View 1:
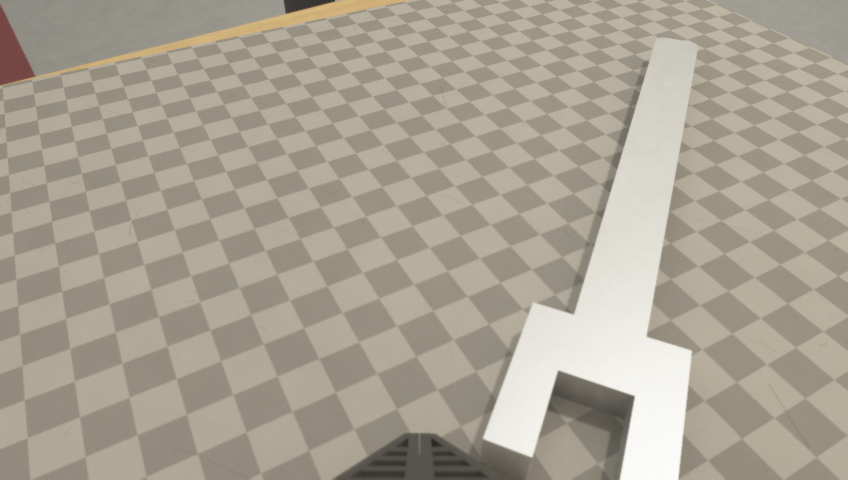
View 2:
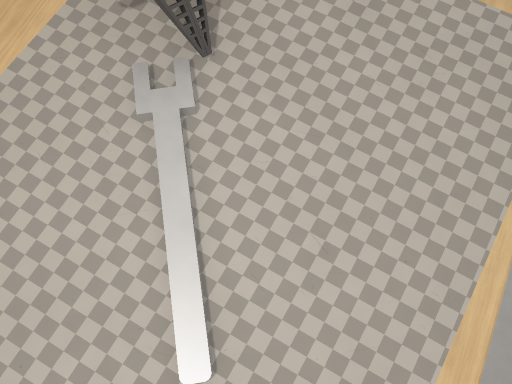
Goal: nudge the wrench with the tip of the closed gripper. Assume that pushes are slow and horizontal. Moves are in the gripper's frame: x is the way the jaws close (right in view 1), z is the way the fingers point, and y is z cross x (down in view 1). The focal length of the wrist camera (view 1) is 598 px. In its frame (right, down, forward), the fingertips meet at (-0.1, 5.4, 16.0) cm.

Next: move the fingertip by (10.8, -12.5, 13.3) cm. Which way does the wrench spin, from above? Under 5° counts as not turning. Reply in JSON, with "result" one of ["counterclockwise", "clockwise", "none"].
{"result": "none"}
